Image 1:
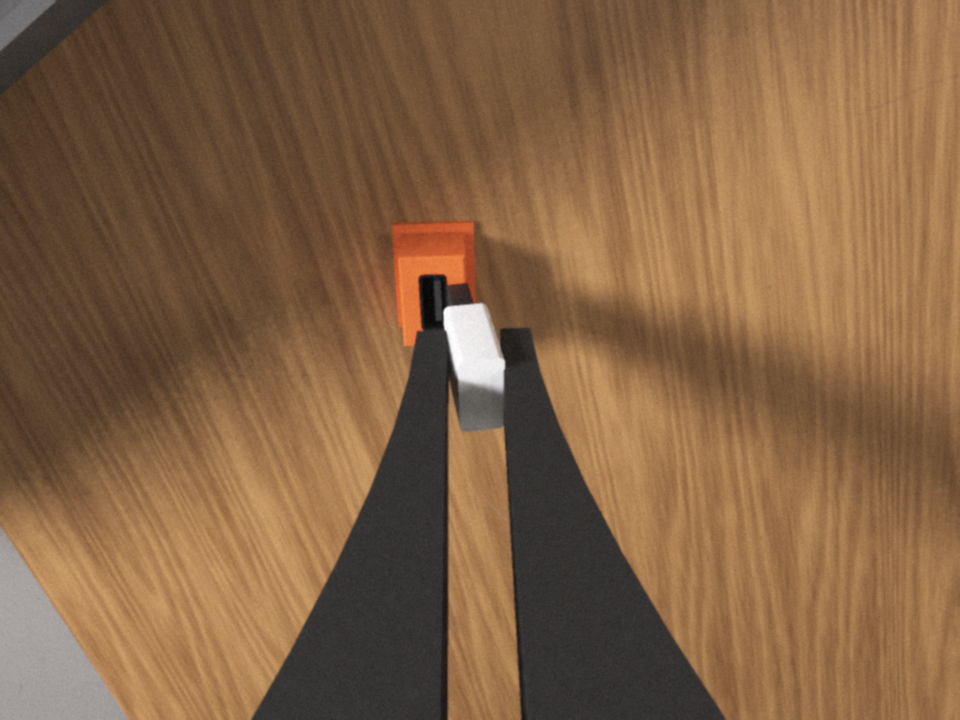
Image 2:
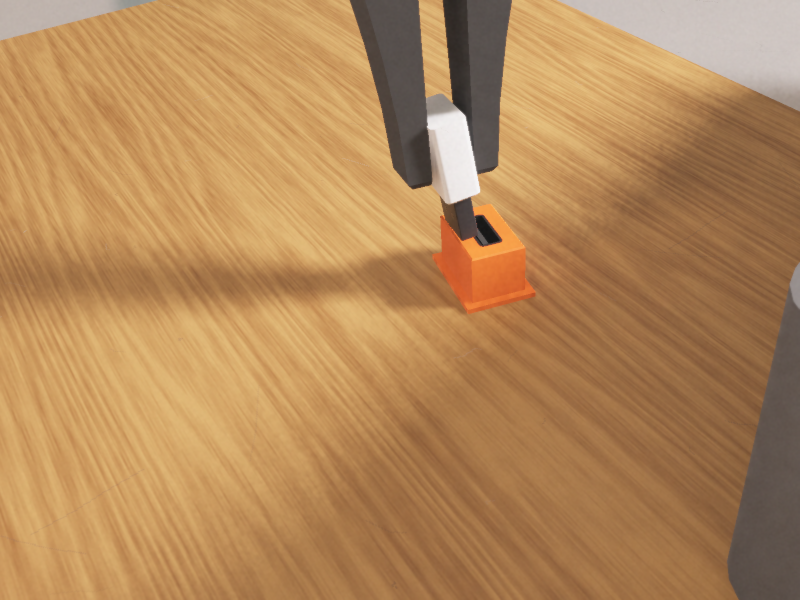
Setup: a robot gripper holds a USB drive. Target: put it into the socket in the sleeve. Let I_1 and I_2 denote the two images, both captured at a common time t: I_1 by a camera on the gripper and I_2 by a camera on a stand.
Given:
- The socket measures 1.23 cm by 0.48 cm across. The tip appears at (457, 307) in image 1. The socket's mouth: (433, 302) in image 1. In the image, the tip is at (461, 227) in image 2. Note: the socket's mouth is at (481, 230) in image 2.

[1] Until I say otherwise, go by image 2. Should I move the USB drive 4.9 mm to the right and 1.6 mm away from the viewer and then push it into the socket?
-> No. Tilt the USB drive's back end 9° to the right, pivoting on its tip. Then make that move, and push it straight in.
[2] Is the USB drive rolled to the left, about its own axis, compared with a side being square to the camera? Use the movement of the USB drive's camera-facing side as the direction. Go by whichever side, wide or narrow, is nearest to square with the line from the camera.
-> No
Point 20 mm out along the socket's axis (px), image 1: (431, 349)
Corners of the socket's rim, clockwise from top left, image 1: (421, 277), (443, 276), (446, 327), (424, 328)
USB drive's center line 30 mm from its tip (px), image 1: (480, 390)
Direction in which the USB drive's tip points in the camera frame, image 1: [-0.16, -0.56, 0.81]
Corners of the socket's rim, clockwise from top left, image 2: (463, 219), (481, 215), (500, 241), (482, 245)
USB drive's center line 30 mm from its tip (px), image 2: (437, 118)
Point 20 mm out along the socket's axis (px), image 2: (480, 159)
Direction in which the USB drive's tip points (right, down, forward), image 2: [0.21, 0.78, 0.58]
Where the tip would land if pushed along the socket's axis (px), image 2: (461, 234)
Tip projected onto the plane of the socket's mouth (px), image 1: (457, 303)
